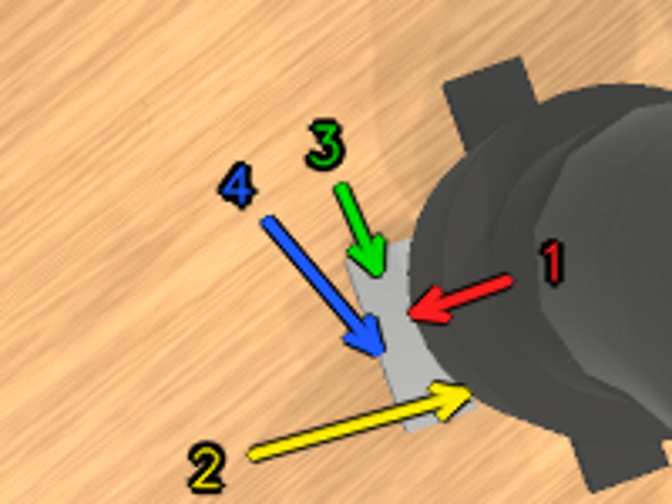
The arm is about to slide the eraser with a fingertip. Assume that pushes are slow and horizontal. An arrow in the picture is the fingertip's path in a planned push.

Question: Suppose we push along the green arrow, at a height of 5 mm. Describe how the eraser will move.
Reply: It slides along with almost no turn.

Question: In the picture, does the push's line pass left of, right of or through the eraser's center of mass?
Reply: Through it

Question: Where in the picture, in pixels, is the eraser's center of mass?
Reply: [409, 334]
